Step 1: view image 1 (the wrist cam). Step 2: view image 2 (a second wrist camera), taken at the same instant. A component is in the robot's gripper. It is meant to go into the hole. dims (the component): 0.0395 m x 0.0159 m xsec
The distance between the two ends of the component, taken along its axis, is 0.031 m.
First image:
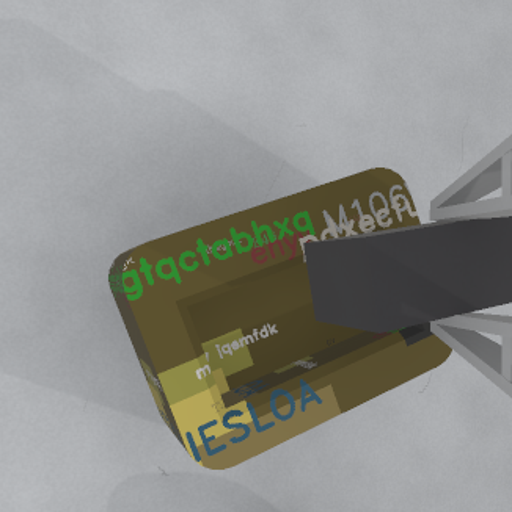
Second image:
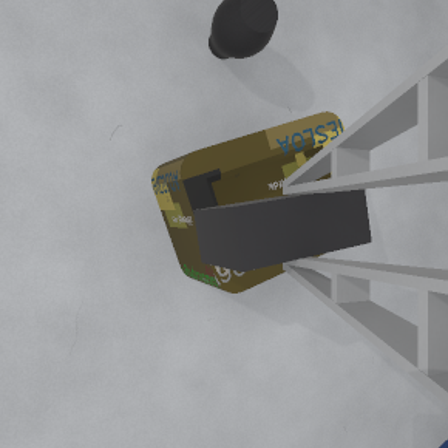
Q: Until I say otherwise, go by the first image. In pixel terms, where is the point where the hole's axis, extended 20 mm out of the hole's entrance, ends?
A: [344, 322]
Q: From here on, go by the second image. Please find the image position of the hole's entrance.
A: [282, 193]
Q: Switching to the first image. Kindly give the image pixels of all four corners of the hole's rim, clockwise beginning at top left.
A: [188, 306], [384, 233], [415, 325], [227, 410]
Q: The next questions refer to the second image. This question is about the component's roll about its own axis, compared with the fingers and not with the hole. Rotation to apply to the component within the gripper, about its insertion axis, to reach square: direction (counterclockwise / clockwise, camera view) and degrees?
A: clockwise, 10°
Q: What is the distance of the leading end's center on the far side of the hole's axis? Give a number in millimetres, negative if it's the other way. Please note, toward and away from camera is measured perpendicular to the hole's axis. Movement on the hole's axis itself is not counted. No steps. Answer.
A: -15.9
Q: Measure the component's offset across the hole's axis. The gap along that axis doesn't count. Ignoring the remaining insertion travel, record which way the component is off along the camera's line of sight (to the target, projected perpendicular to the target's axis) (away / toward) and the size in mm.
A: Toward, 15.9 mm
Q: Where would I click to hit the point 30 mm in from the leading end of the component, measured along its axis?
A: [306, 225]
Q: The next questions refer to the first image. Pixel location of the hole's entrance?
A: [310, 316]
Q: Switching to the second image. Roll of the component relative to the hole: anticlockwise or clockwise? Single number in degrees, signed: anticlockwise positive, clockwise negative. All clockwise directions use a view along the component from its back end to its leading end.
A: -10
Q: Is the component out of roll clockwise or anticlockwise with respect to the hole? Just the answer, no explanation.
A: Clockwise
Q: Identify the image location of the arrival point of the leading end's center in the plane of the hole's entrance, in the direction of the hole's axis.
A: [242, 225]
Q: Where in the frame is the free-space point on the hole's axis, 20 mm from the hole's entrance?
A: [313, 190]
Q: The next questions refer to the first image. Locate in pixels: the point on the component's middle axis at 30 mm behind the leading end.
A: [472, 265]
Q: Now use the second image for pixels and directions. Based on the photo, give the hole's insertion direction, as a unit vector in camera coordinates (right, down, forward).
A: [-0.44, -0.02, 0.90]
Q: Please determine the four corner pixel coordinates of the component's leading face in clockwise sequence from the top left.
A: [193, 210], [306, 192], [312, 239], [201, 262]
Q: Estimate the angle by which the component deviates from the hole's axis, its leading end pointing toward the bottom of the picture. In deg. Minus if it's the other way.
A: 1
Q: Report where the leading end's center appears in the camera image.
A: [256, 225]
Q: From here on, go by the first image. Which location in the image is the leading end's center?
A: [395, 265]
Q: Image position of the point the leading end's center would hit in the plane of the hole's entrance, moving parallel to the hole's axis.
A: [374, 266]
